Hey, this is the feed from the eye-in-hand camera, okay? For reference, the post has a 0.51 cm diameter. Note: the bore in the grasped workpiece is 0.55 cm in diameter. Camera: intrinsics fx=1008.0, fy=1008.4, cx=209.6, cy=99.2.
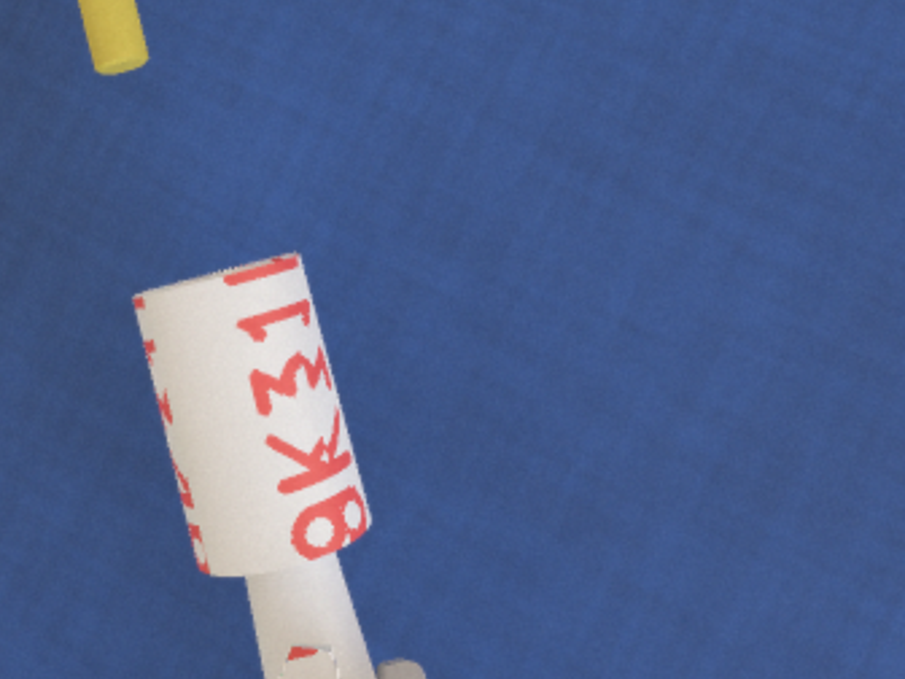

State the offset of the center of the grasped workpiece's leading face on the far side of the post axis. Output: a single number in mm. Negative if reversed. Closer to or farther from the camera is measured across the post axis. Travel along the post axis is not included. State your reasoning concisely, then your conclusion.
Leading end at (215, 273), post at (123, 67)
Gap along the axis ≈ 20.3 mm
Pushed straight on, it lands at (160, 58)
Its miss has a component of 0.3 px farther from the camera
Scale that way ≈ 2.21 px/mm
Offset = 0.3 / 2.21 = 0.1 mm
Final answer: 0.1

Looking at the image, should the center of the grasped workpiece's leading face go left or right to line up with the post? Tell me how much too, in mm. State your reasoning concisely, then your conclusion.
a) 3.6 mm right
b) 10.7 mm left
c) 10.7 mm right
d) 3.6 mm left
Leading end at (215, 273), post at (123, 67)
Gap along the axis ≈ 20.3 mm
Pushed straight on, it lands at (160, 58)
Its miss has a component of 38.7 px right
Scale that way ≈ 10.8 px/mm
Offset = 38.7 / 10.8 = 3.6 mm
Final answer: d
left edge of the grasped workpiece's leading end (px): (132, 295)
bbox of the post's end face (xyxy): [96, 58, 149, 75]
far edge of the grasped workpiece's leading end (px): (214, 272)
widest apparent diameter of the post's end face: 55 px
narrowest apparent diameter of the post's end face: 11 px
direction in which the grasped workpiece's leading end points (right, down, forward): [-0.25, -0.96, 0.15]
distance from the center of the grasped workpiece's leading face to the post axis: 3.6 mm
